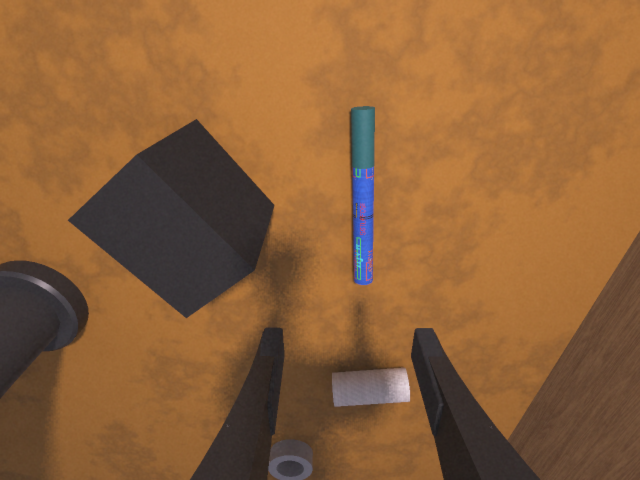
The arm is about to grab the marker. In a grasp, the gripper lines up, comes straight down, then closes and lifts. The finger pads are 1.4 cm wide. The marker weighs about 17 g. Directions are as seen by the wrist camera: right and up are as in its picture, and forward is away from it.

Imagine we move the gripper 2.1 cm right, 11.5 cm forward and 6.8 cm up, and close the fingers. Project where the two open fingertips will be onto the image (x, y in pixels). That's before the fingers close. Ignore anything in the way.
(327, 206) and (401, 206)

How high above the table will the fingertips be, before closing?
2.0 cm

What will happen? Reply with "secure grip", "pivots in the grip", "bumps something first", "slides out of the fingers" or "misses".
misses

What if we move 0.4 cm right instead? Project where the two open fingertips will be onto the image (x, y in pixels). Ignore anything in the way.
(293, 342) and (422, 342)

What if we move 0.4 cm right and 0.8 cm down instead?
(293, 361) and (422, 361)
